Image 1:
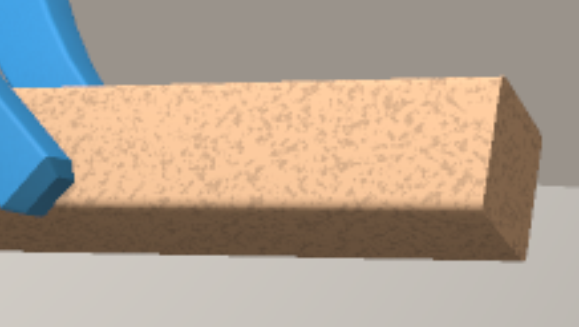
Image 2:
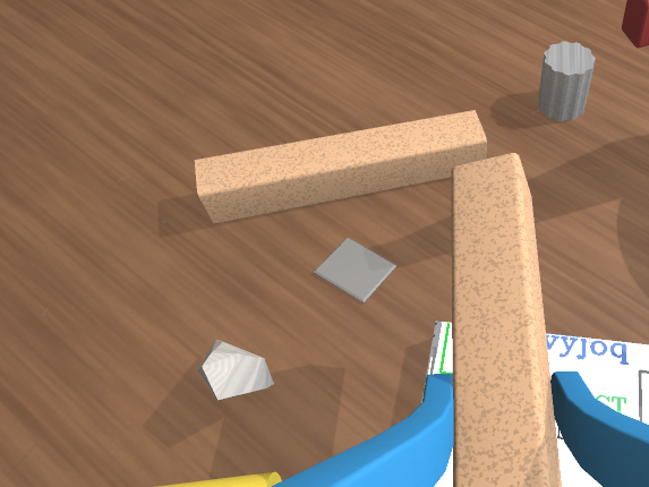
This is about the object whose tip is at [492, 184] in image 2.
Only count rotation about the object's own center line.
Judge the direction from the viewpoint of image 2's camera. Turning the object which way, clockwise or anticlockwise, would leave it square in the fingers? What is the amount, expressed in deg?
clockwise, 17°
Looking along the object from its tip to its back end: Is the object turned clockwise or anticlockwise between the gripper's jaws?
clockwise
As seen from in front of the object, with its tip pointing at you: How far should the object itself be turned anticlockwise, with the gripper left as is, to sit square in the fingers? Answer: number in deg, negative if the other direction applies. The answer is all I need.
17
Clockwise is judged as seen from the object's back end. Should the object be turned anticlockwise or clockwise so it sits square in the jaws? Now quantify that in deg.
clockwise, 17°
